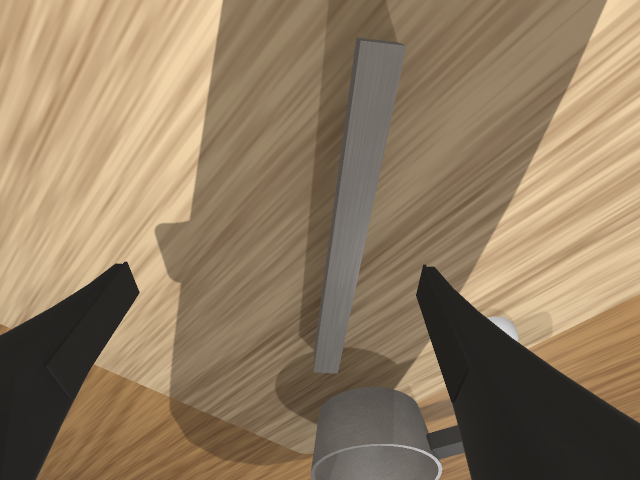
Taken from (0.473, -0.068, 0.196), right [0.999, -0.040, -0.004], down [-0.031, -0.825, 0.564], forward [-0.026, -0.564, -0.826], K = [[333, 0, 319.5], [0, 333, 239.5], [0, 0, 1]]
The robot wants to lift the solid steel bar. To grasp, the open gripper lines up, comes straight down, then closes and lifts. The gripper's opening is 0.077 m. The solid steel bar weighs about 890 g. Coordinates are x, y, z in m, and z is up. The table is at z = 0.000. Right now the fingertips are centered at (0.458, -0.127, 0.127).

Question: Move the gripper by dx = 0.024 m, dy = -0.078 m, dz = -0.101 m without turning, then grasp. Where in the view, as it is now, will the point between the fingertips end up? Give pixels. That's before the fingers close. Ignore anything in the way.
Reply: (344, 266)

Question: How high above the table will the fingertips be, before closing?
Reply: 0.026 m

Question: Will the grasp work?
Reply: No.
